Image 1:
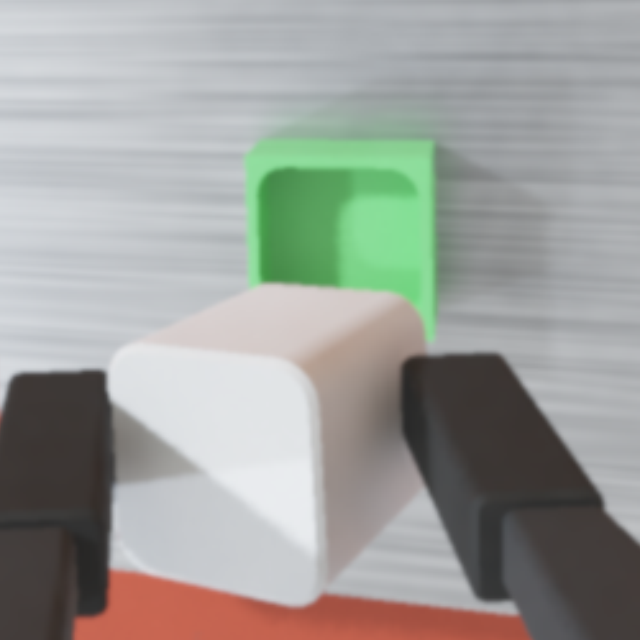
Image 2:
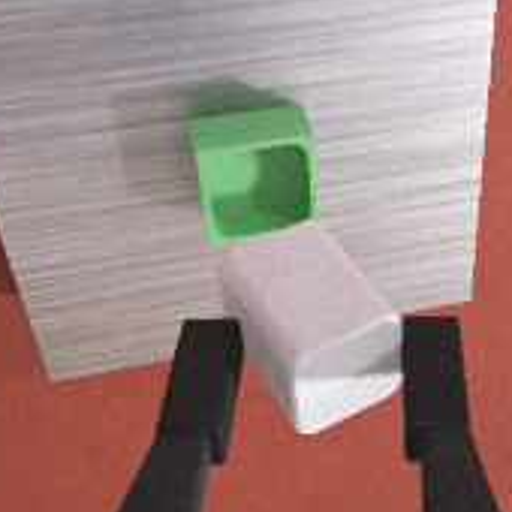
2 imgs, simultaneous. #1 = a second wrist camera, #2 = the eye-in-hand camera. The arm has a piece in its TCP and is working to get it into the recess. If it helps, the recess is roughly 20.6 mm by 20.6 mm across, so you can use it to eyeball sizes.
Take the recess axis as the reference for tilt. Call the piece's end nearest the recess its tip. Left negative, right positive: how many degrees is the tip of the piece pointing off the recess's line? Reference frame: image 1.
16°

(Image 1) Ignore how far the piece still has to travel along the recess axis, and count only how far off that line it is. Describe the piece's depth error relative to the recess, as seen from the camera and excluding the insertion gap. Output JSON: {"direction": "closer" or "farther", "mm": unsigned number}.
{"direction": "farther", "mm": 3.8}

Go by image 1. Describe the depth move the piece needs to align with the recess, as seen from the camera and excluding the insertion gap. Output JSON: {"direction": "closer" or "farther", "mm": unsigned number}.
{"direction": "closer", "mm": 3.8}

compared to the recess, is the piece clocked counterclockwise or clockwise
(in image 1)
counterclockwise

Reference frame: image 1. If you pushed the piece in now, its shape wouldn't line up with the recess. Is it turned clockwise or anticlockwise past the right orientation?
It's turned anticlockwise past it.

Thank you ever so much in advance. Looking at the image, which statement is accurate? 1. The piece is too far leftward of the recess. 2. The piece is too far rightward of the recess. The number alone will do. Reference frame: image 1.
2

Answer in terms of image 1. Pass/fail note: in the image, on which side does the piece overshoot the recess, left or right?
Right

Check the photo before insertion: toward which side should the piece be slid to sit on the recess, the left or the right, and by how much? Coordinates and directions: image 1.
The left, 5.2 mm
